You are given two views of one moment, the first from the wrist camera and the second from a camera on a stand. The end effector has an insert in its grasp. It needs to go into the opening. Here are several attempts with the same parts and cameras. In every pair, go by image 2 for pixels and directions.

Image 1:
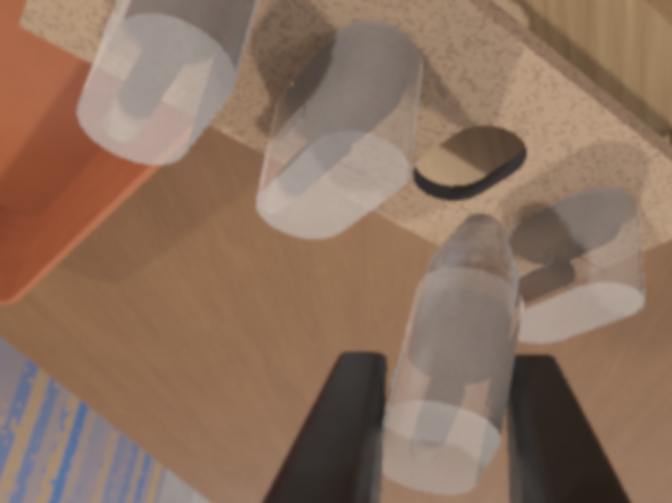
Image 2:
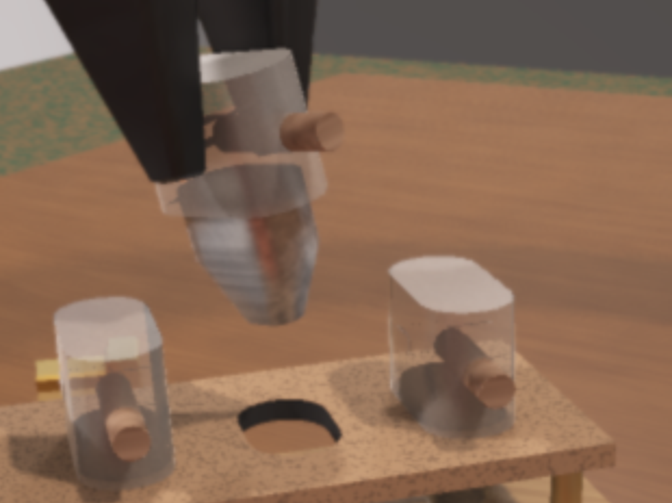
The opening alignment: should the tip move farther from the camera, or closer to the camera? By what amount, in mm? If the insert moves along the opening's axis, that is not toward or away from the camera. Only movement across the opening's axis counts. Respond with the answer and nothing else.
Closer, 4.0 mm

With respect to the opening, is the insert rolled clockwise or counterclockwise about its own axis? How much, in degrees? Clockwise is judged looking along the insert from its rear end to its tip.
Counterclockwise, 33°

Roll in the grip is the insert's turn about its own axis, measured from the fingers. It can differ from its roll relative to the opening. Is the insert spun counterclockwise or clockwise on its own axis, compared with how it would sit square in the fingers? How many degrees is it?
Clockwise, 9°
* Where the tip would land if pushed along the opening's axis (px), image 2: (281, 416)
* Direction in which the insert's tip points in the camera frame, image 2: [0.26, 0.88, 0.41]

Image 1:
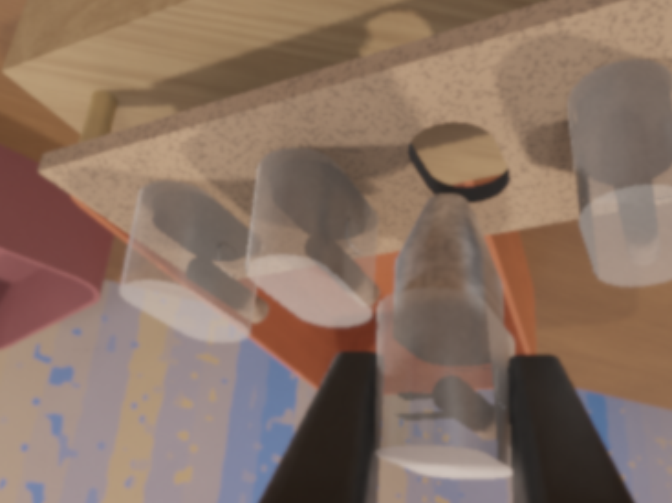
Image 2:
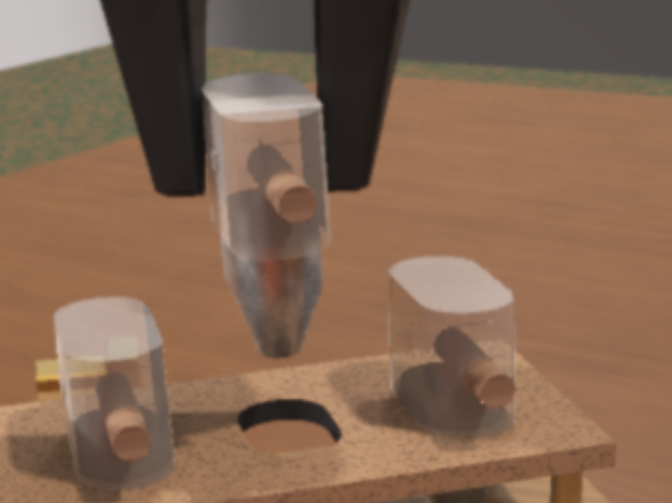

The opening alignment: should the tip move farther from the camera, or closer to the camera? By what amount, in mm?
Closer, 4.9 mm

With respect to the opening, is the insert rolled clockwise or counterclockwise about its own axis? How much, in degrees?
0°

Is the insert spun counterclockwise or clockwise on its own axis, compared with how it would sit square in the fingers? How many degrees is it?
Counterclockwise, 19°
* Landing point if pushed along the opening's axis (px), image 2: (281, 414)
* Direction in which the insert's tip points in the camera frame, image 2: [0.07, 0.89, 0.45]
